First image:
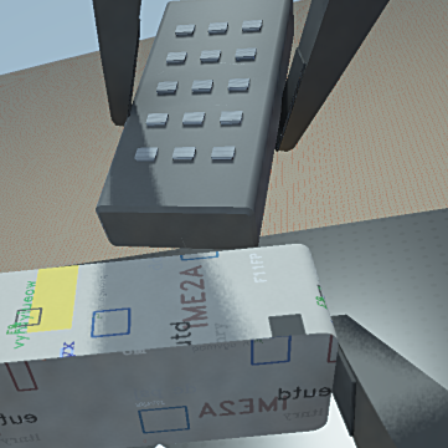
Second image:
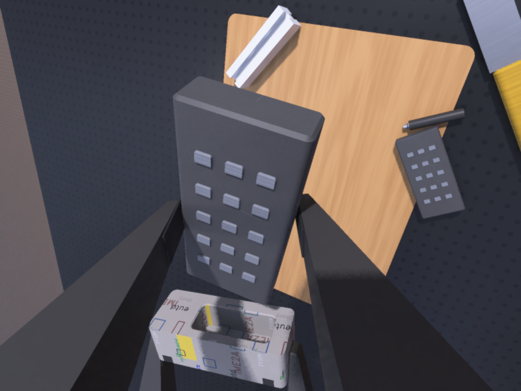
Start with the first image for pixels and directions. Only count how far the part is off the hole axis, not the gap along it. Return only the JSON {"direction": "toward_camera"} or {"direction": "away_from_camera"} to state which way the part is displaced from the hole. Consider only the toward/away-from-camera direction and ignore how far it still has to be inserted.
{"direction": "away_from_camera"}

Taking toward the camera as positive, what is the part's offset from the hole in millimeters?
-1.4 mm

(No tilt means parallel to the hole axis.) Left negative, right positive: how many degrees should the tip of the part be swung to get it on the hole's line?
14°

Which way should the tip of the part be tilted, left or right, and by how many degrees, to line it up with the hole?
Right, 14 degrees

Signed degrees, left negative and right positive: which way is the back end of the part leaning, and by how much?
+14°

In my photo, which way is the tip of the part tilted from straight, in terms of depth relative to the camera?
Away from the camera

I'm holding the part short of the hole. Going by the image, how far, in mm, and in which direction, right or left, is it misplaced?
1.8 mm, right

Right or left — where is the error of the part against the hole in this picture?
Right
